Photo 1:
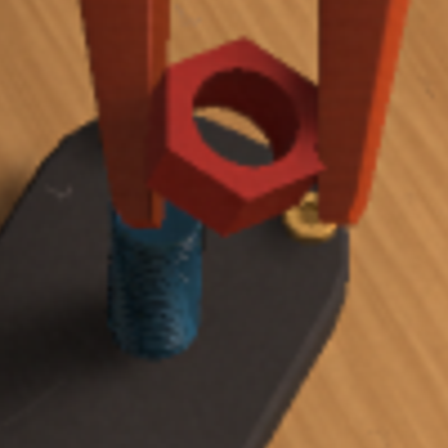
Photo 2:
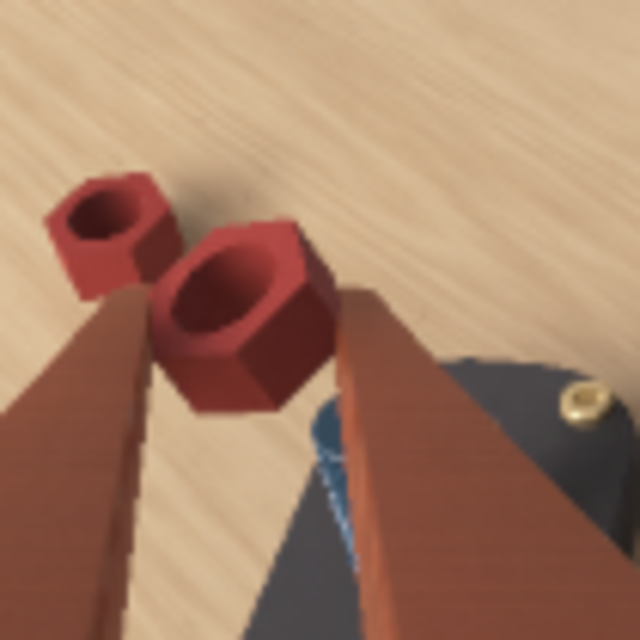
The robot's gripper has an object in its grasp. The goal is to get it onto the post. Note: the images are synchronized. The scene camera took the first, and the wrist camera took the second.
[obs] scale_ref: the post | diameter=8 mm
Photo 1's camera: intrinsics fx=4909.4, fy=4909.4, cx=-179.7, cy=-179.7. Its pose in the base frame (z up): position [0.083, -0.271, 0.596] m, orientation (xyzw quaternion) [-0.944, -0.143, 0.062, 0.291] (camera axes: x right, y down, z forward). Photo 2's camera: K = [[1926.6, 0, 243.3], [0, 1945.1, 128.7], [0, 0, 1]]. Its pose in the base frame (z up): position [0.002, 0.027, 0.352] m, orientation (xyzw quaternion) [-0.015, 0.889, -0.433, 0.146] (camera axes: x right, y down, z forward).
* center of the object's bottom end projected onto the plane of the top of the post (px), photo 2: [296, 431]
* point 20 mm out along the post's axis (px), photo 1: [163, 78]
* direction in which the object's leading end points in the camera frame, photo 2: [0.49, 0.70, 0.52]
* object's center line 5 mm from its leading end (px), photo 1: [239, 127]
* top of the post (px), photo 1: [157, 206]
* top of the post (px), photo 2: [358, 420]
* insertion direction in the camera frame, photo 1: [0.03, 0.57, 0.82]
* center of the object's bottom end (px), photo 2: [268, 348]
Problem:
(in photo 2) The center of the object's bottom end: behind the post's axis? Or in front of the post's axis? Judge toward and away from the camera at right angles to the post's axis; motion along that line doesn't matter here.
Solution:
behind
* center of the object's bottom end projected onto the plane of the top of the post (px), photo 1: [217, 213]
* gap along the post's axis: 9.1 mm
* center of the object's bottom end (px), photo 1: [220, 156]
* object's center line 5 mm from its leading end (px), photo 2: [236, 303]
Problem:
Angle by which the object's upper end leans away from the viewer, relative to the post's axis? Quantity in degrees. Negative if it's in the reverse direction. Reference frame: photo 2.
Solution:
3
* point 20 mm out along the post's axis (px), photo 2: [298, 225]
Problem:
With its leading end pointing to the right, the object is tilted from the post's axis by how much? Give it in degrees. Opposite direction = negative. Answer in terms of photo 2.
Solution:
15
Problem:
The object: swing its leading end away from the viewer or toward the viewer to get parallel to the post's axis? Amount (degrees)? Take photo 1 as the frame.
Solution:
1° toward
